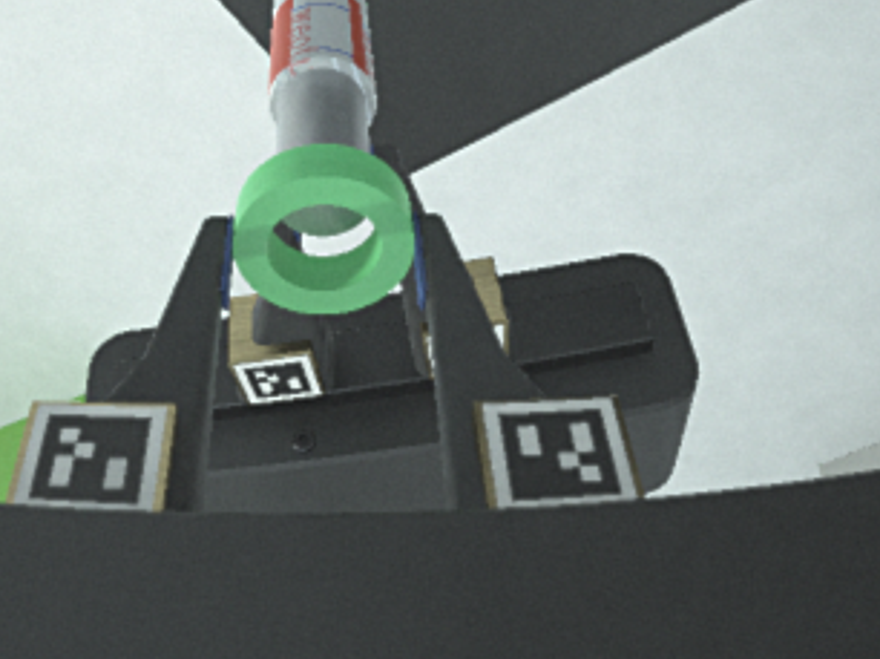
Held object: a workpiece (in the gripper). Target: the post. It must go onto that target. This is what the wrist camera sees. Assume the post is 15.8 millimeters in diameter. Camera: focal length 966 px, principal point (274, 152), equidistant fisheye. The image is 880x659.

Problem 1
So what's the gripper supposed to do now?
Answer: It's lined up and straight, so slide it straight on.
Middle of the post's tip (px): (323, 198)
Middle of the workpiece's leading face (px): (323, 214)
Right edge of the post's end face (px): (373, 197)
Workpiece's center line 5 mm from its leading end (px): (323, 235)
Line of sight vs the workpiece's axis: 39°
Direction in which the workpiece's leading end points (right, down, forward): [0.03, -0.58, 0.82]
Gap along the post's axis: 3.8 mm
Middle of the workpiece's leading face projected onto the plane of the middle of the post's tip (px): (322, 199)
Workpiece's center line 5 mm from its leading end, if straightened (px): (323, 235)
